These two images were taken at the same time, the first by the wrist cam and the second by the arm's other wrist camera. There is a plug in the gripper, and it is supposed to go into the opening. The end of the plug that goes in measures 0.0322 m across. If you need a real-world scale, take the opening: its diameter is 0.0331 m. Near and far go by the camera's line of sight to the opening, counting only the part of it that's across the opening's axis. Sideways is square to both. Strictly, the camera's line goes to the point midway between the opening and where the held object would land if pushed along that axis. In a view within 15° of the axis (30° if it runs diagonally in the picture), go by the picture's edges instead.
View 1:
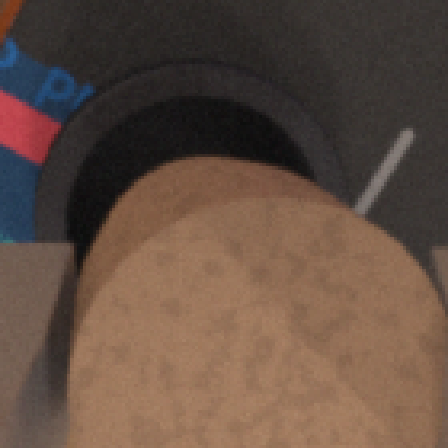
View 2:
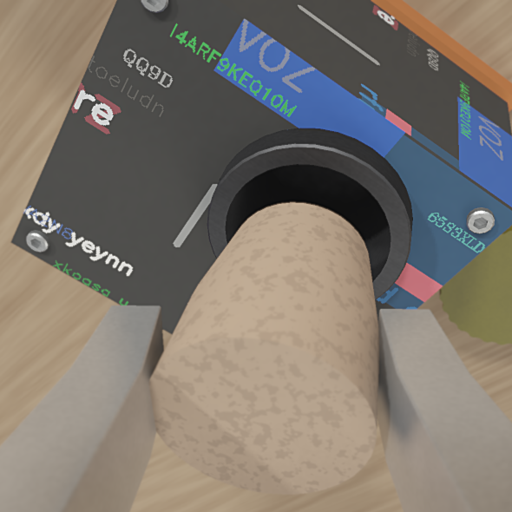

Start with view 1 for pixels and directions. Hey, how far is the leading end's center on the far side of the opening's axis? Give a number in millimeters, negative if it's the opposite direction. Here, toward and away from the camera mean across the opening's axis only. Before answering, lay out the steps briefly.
View 1: leading end at (205, 263), opening at (196, 226)
View 2: leading end at (299, 262), opening at (306, 239)
Let g be the gap along the axis, d the offset away from view 1's camera, and s the offset to the right in view 1
s ≈ -1.0 mm
In view 1 it looks 4.5 mm out along the axis: 0.27 g + 0.96 d + 0.01 s = 4.5
In view 2 it looks 4.5 mm out along the axis: 0.58 g - 0.67 d + 0.46 s = 4.5
Solving: g = 10.6 mm, d = 1.7 mm
So: +1.7
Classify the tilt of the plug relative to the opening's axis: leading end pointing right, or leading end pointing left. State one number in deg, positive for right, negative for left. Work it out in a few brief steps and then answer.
Leading end at (205, 263)
30 mm back along its center line: (247, 350)
If it were straight, that would be at (247, 350)
The difference has a component of 0.0 px left
At about 10.53 px/mm, that's 0.0 / 10.53 = 0.0 mm
Its rear end leans asin(0.0 / 30) = 0° that way
So: 0
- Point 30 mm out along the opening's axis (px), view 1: (232, 297)
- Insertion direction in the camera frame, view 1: [-0.15, -0.29, 0.94]
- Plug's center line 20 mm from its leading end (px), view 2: (281, 334)
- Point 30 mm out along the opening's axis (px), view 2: (280, 340)
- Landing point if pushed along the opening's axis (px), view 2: (307, 231)
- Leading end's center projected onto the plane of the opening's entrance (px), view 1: (194, 241)
